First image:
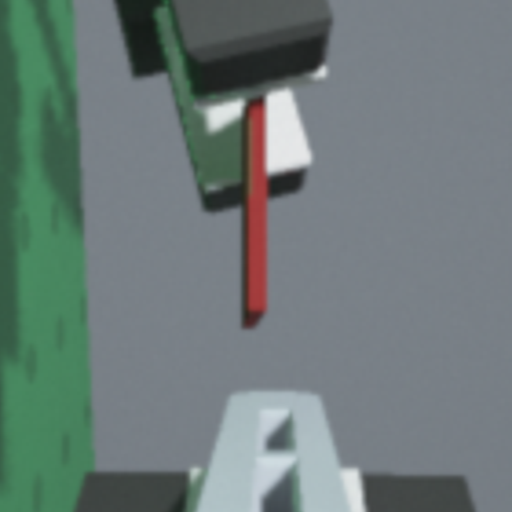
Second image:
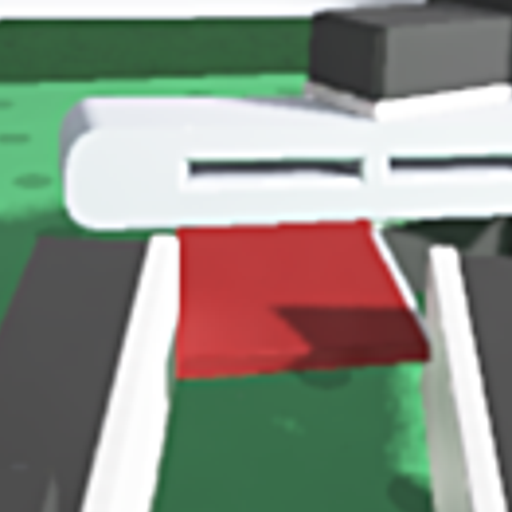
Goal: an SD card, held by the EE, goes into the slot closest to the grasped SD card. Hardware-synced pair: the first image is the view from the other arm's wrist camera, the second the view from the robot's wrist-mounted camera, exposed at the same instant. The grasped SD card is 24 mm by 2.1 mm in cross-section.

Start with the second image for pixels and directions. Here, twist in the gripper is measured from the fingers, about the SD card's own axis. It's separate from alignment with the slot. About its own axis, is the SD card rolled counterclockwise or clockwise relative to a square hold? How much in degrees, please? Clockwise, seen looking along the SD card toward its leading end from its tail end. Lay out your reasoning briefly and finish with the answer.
Across its leading end, its midline runs from (175, 234) to (368, 224)
Square in the fingers, that would run from (175, 230) to (368, 228)
So it's rolled about 2° counterclockwise
Answer: counterclockwise, 2 degrees
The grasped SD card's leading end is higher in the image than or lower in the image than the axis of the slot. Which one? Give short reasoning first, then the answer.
Leading end at (273, 229), slot at (275, 172)
Gap along the axis ≈ 12.5 mm
Pushed straight in, it lands at (248, 195)
Its miss has a component of 20.5 px down in the image
Scale that way ≈ 7.36 px/mm
Offset = 20.5 / 7.36 = 2.8 mm
Answer: lower
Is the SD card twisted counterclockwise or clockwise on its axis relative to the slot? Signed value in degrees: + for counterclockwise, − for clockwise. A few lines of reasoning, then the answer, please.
Across its leading end, its midline runs from (175, 234) to (368, 224)
Matched to the slot, that would run from (175, 227) to (368, 232)
So it's rolled about 4° counterclockwise
Answer: 4
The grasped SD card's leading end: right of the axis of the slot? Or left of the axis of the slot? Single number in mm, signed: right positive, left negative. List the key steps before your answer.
Leading end at (273, 229), slot at (275, 172)
Gap along the axis ≈ 12.5 mm
Pushed straight in, it lands at (248, 195)
Its miss has a component of 27.2 px left
Scale that way ≈ 7.15 px/mm
Offset = 27.2 / 7.15 = 3.8 mm
Answer: -3.8
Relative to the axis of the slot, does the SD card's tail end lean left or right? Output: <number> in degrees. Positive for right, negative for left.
-10
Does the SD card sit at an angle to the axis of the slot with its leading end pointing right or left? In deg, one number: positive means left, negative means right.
-10
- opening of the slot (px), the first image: (276, 428)
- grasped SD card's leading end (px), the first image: (252, 320)
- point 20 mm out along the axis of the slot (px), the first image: (277, 262)
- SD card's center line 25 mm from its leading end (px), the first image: (253, 131)
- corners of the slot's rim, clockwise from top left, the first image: (265, 409), (287, 410), (290, 450), (262, 450)
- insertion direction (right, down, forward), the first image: [-0.01, 0.99, -0.10]
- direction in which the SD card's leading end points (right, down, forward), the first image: [0.00, 0.96, -0.27]
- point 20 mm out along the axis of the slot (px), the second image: (321, 226)
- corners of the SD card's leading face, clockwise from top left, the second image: (175, 225), (368, 216), (369, 233), (175, 243)
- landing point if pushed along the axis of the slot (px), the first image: (252, 422)
